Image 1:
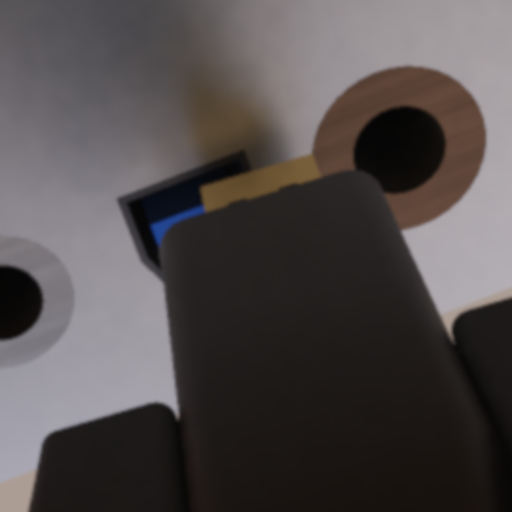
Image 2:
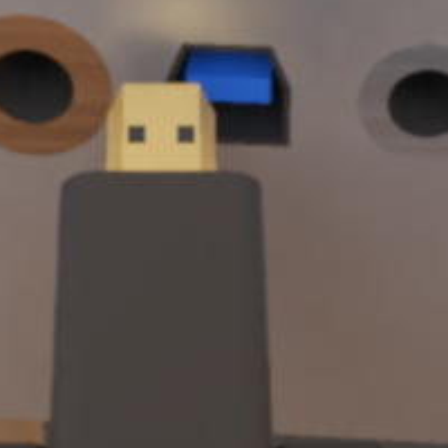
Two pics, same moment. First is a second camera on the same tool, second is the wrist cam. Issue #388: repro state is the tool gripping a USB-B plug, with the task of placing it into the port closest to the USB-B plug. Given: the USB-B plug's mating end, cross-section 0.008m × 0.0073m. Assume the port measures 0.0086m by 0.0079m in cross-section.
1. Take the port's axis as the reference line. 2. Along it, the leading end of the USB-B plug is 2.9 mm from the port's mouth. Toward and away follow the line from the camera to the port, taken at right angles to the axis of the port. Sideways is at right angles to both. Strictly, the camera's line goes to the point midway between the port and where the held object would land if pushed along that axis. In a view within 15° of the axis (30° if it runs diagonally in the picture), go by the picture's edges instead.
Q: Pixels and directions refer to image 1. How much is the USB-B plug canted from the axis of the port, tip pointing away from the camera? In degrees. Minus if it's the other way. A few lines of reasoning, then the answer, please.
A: If it were straight, the USB-B plug would be seen about 28° from end-on
It's seen about 22° from end-on
Its tail end leans 28 - 22 = 6° towards the camera, so its tip points away from the camera
So: 6

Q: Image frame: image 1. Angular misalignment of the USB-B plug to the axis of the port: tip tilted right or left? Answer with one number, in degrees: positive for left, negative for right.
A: -5
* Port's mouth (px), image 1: [199, 226]
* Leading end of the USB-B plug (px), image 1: [270, 215]
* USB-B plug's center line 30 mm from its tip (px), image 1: [326, 413]
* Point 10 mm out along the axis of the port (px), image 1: [229, 290]
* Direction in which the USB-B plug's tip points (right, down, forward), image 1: [0.00, -0.32, 0.95]
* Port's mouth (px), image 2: [227, 95]
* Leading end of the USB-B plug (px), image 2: [161, 118]
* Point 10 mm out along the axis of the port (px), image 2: [215, 176]
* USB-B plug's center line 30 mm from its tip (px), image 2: [161, 425]
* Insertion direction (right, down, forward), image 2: [0.11, -0.75, 0.65]
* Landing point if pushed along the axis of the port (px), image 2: [165, 96]
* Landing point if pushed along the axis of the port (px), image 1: [261, 199]

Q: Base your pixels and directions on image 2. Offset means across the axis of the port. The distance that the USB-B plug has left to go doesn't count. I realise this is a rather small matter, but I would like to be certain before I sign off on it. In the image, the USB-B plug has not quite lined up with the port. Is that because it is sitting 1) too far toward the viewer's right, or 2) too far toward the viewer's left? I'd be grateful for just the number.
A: 2

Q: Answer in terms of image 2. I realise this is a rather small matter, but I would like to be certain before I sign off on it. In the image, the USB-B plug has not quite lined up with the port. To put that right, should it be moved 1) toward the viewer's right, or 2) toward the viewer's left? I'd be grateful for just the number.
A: 1

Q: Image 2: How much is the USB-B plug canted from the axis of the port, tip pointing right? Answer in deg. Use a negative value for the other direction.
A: -7
